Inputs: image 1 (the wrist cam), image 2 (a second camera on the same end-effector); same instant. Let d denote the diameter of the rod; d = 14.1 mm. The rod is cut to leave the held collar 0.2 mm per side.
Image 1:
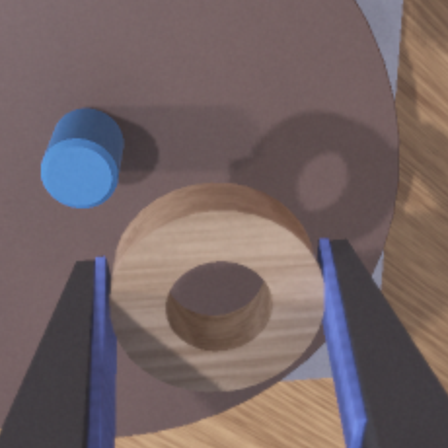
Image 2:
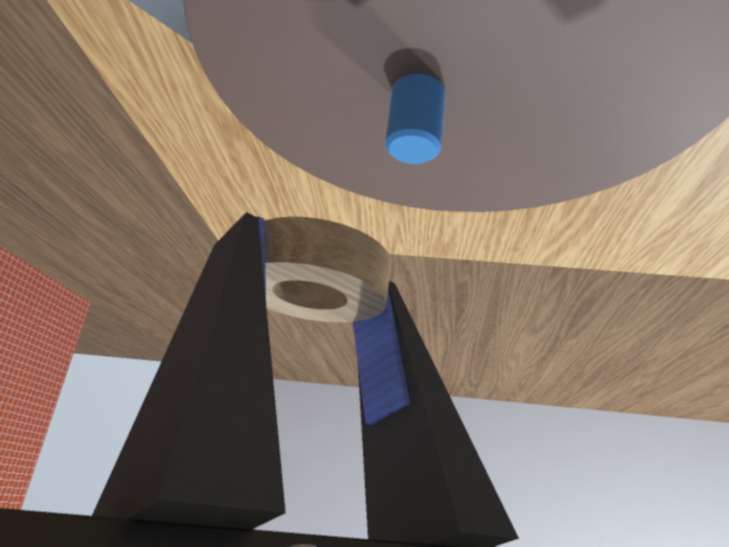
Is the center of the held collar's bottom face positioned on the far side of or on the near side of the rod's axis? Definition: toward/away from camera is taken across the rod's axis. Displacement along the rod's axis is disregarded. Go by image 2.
near side
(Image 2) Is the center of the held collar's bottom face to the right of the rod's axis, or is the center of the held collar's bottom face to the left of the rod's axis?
left
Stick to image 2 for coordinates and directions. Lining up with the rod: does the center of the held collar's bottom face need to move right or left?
right
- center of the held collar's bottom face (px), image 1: (215,273)
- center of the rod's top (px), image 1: (79,176)
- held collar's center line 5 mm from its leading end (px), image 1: (217,291)
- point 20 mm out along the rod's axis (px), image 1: (65,225)
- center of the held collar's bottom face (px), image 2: (317,253)
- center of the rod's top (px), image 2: (412,150)
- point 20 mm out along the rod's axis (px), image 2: (405,219)
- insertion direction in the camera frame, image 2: [0.12, -0.91, 0.40]
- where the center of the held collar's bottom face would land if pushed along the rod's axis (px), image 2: (344,99)
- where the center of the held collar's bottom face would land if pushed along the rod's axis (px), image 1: (206,170)
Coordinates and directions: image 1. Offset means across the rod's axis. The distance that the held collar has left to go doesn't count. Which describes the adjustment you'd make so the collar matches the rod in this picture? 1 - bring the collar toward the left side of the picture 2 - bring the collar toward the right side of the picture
1
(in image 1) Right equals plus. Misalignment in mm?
23.3 mm
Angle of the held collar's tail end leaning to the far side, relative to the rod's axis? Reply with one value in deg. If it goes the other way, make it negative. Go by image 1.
0
